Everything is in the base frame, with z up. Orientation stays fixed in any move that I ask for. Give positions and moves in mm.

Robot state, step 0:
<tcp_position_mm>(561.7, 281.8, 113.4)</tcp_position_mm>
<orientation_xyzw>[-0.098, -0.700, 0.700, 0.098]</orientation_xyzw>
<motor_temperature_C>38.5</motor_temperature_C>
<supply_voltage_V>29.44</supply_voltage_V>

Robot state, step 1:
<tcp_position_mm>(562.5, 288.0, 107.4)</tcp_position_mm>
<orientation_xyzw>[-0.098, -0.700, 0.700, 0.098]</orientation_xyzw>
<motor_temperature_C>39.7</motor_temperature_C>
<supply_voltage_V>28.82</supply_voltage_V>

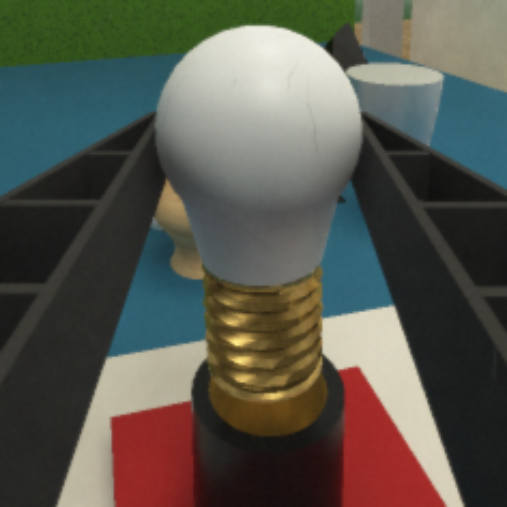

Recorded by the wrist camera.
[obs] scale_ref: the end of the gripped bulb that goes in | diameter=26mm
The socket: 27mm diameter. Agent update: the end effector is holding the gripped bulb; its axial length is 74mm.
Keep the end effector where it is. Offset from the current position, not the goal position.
(0.0, 0.0, 0.0)
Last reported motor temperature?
39.7 C
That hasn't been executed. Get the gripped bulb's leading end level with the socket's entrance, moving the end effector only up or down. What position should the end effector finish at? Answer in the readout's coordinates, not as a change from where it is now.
(562.5, 288.0, 98.0)
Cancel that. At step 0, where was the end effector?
(561.7, 281.8, 113.4)
